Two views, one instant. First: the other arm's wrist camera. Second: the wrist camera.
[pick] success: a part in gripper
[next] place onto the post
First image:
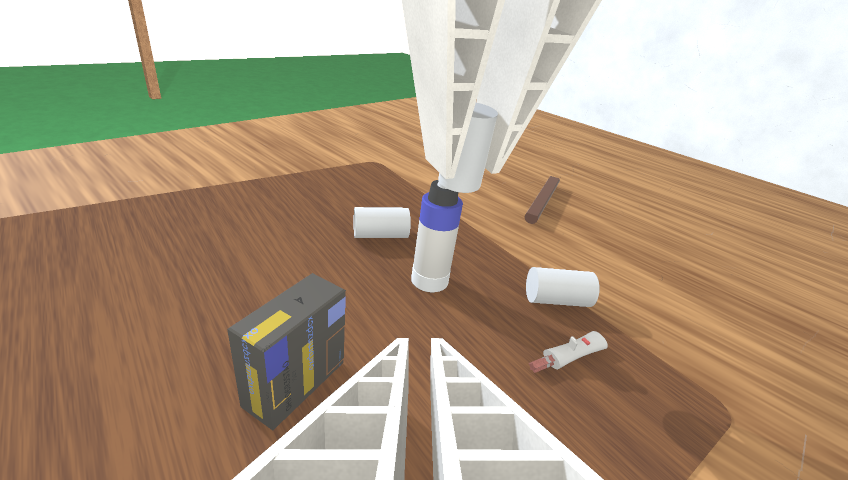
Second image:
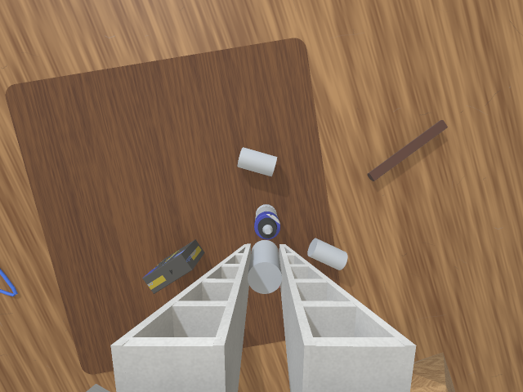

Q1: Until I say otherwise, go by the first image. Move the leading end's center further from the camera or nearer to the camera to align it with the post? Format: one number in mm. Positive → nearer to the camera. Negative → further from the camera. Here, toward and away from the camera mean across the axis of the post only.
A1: -12.6
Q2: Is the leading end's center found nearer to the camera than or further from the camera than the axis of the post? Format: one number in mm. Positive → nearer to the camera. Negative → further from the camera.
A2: +12.6
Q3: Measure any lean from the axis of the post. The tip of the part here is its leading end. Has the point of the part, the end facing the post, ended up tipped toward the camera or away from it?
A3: Away from it
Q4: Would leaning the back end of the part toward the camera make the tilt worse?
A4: Yes
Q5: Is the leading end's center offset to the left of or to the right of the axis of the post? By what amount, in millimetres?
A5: 6.1 mm right
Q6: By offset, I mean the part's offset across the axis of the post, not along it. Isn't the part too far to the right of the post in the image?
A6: Yes
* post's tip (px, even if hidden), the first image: [446, 175]
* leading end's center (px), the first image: [459, 182]
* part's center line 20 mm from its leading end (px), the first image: [468, 138]
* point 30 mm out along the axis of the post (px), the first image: [457, 110]
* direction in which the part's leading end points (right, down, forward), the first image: [-0.13, 0.80, 0.58]
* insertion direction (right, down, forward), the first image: [-0.12, 0.84, 0.53]
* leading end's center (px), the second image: [264, 252]
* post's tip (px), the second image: [267, 231]
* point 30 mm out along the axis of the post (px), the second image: [269, 246]
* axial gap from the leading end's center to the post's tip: 3.3 mm
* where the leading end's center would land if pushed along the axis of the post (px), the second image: [264, 250]
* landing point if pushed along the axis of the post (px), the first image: [458, 189]
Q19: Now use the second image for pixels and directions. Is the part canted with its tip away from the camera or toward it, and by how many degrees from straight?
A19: Tip toward the camera, 4°
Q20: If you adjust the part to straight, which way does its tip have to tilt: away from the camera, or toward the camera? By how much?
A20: Away from the camera, 4 degrees
